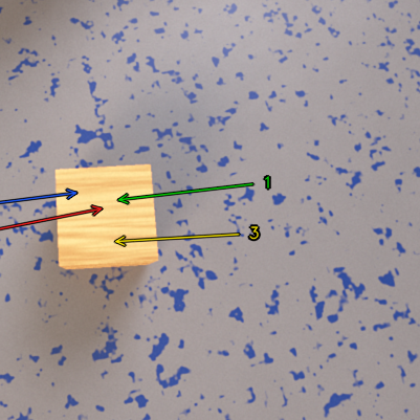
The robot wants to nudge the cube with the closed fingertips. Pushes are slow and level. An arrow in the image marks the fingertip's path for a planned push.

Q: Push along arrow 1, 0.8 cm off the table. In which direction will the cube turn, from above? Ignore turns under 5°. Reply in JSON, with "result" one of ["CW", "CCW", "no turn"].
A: {"result": "CCW"}
